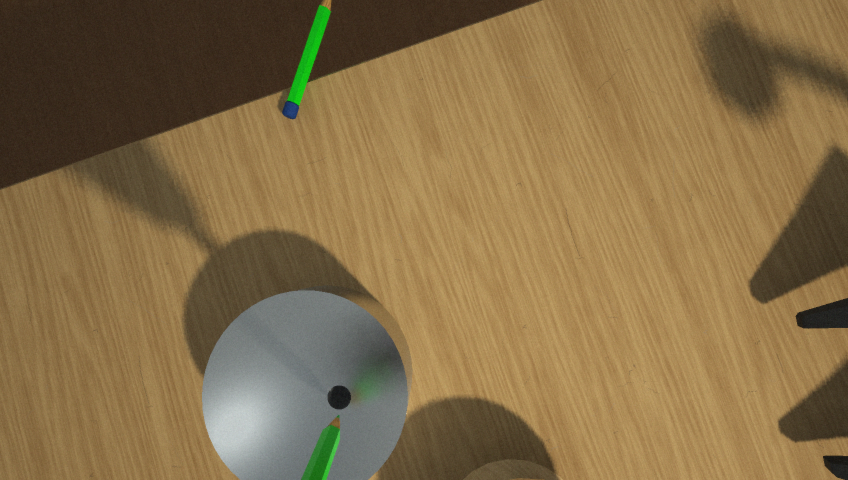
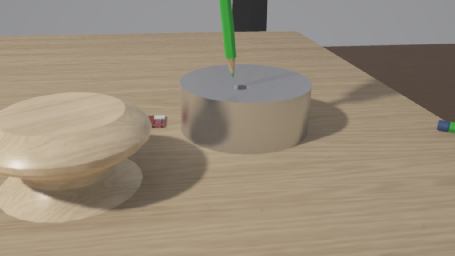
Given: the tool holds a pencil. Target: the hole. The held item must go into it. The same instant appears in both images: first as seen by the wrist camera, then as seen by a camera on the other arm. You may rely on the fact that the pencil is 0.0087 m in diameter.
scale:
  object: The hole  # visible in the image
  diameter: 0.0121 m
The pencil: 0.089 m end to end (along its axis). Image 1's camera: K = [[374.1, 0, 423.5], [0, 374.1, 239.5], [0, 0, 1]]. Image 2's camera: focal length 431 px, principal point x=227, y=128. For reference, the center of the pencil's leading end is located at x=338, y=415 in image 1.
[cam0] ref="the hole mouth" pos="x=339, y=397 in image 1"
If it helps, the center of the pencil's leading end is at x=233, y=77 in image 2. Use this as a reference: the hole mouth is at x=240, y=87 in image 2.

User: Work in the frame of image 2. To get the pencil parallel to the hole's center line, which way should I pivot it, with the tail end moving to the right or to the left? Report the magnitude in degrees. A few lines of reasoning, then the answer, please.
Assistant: Leading end at x=233, y=77
50 mm back along its center line: x=226, y=10
If it were straight, that would be at x=234, y=10
The difference has a component of 7.9 px to the left
At about 1.4 px/mm, that's 7.9 / 1.4 = 5.6 mm
Its tail end leans asin(5.6 / 50) = 6° that way, so its leading end points to the right
=> 6° right

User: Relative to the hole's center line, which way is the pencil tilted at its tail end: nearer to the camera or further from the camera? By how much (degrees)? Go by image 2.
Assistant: 2° nearer

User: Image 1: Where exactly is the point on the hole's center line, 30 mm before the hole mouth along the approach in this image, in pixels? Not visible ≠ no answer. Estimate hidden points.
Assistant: x=321, y=422

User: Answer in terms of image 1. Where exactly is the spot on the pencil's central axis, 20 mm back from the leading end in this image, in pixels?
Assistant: x=329, y=439

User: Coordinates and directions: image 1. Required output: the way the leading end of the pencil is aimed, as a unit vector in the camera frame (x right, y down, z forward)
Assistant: [-0.03, -0.05, 1.00]

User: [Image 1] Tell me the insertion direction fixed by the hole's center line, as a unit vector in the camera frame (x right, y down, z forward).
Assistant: [0.03, 0.06, 1.00]

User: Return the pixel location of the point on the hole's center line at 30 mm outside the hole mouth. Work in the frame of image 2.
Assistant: x=241, y=48

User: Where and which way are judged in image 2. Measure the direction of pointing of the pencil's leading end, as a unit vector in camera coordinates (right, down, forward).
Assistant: [0.10, 0.90, 0.42]

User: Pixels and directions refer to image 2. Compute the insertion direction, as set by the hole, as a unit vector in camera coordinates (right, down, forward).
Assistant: [-0.01, 0.92, 0.39]

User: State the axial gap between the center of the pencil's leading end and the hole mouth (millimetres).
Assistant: 8.0

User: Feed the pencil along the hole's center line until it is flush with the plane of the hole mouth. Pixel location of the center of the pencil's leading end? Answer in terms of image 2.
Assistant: x=232, y=87

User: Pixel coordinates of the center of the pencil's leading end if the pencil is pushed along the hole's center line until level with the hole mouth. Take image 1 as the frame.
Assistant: x=342, y=409

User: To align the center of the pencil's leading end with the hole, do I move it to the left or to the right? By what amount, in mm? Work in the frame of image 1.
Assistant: 1.8 mm left

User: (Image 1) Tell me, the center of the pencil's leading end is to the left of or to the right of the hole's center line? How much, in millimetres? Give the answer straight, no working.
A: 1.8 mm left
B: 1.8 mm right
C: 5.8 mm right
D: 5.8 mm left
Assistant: B
